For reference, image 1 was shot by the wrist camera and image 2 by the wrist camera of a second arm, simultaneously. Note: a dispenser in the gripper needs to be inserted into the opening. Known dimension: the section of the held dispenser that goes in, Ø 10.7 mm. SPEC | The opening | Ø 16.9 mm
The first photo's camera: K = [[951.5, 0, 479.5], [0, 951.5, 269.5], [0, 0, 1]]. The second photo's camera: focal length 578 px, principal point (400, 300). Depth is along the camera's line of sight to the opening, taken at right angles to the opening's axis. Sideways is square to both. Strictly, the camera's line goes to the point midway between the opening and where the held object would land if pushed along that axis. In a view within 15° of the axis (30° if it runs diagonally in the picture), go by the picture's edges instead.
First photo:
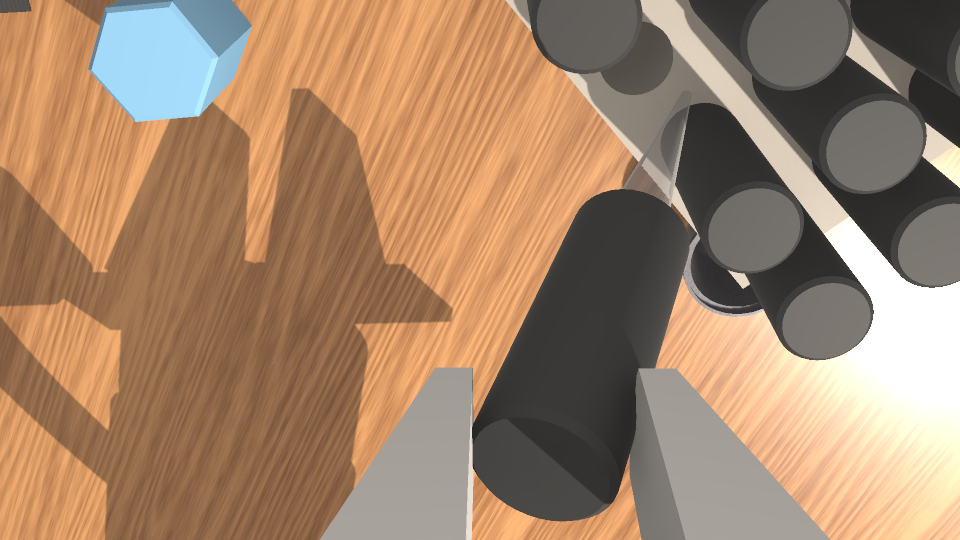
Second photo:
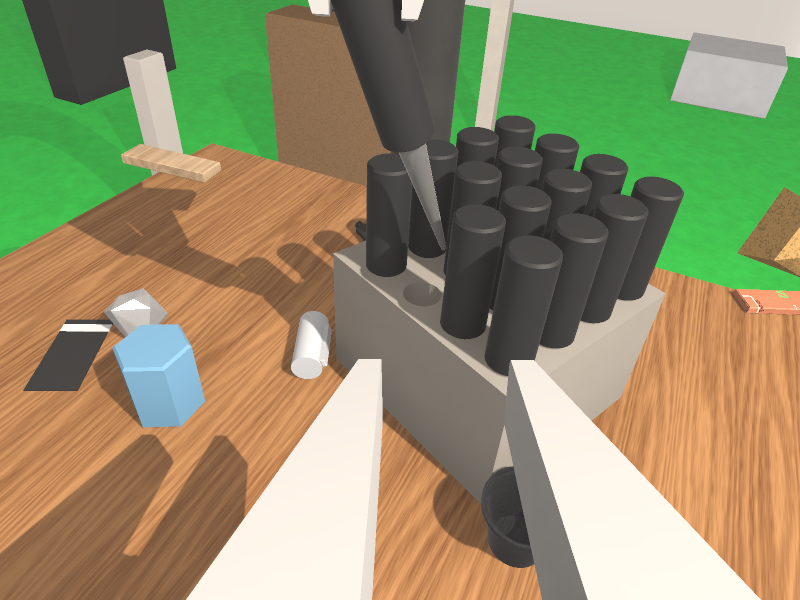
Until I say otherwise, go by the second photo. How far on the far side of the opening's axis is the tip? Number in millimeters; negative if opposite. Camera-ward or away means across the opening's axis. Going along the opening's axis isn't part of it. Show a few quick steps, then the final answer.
The second photo: tip at (443, 248), opening at (422, 293)
The first photo: tip at (686, 95), opening at (635, 58)
Let g be the gap along the axis, d the offset away from the second photo's camera, and s the offset to the right in the second photo
s ≈ 7.1 mm
In the second photo it looks 19.3 mm out along the axis: 0.78 g + 0.62 d - 0.01 s = 19.3
In the first photo it looks 11.5 mm out along the axis: 0.28 g - 0.78 d + 0.57 s = 11.5
Solving: g = 25.2 mm, d = -0.5 mm
So: -0.5
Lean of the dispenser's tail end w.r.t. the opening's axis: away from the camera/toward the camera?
toward
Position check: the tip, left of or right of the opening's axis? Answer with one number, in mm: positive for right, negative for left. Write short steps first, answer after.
Tip at (443, 248), opening at (422, 293)
Gap along the axis ≈ 25.2 mm
Pushed straight in, it lands at (438, 296)
Its miss has a component of 16.3 px right
Scale that way ≈ 2.28 px/mm
Offset = 16.3 / 2.28 = 7.1 mm
So: 7.1
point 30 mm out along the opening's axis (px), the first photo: (655, 95)
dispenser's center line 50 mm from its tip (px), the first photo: (636, 222)
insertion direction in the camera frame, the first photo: [0.01, -0.45, 0.90]
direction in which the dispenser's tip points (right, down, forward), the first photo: [0.33, -0.56, 0.76]
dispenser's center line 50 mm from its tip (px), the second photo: (412, 148)
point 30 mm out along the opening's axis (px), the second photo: (427, 236)
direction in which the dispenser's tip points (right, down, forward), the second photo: [0.27, 0.64, 0.72]
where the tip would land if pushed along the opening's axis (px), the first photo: (666, 64)
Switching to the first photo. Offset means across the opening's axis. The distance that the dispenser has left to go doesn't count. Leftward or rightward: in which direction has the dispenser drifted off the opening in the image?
Rightward
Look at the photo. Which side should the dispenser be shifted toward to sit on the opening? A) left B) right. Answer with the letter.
A
